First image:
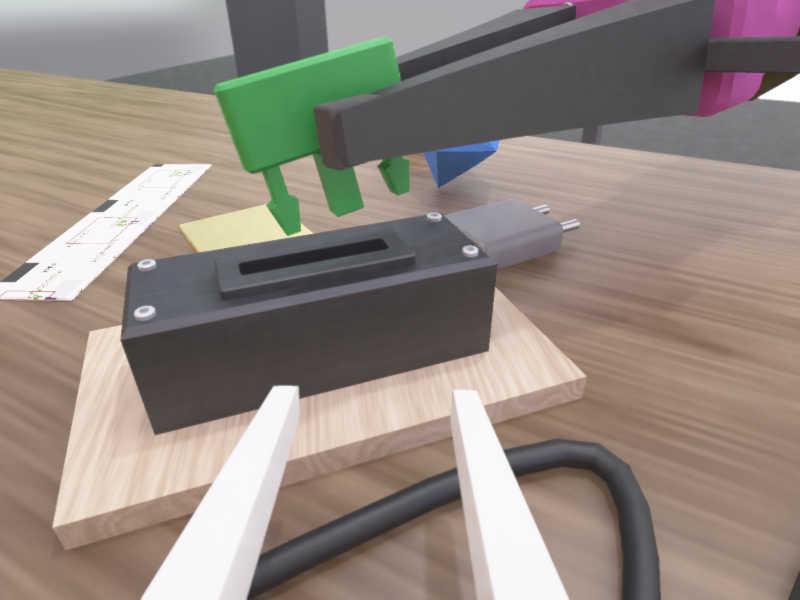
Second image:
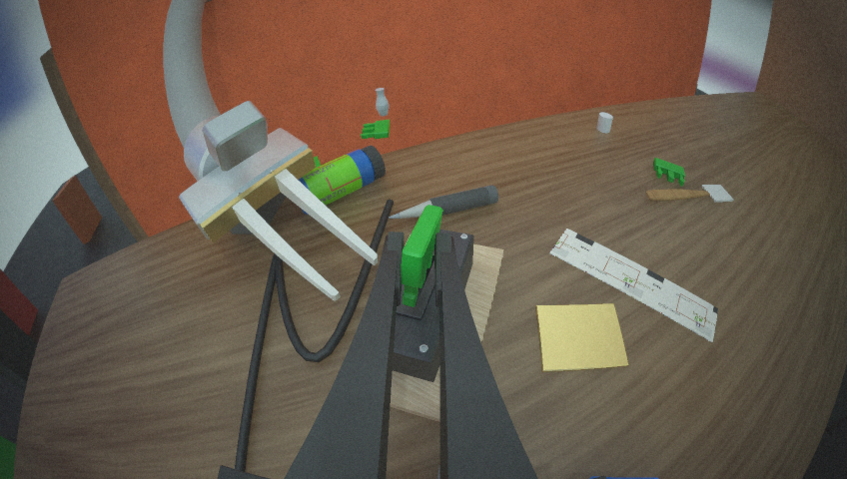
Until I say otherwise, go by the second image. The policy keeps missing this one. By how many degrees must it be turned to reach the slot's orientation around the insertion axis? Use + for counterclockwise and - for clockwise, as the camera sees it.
-3.5°
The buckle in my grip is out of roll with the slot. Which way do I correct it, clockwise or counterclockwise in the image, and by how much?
Clockwise, by 3.5°.
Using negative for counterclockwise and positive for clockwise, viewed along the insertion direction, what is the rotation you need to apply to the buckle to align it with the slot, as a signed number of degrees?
+3.5°
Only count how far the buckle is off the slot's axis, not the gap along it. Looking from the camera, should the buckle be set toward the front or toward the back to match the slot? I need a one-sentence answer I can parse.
It should be set toward the back.
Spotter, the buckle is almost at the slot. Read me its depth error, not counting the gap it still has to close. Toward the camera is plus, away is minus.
+10 mm
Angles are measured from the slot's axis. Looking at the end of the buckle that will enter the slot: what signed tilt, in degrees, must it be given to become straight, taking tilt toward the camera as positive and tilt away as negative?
-6.4°
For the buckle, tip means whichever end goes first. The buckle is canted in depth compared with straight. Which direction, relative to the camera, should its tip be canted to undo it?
Away from the camera
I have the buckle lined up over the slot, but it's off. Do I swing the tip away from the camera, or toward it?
Away from the camera.
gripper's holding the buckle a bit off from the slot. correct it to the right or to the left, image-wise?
to the right
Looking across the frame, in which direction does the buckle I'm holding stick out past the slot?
To the left.
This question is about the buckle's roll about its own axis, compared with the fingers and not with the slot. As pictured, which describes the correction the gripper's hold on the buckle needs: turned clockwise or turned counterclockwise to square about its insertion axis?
It needs to be turned counterclockwise.
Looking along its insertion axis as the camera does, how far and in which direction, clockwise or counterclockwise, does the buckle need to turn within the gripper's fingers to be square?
It needs to turn 14.8° counterclockwise in the fingers.
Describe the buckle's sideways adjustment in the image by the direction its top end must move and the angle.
Left, 11.0°
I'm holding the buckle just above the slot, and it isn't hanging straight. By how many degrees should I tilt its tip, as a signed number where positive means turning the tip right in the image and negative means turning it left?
11.0°
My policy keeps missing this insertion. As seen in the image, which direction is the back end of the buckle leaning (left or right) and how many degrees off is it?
Right, 11.0 degrees
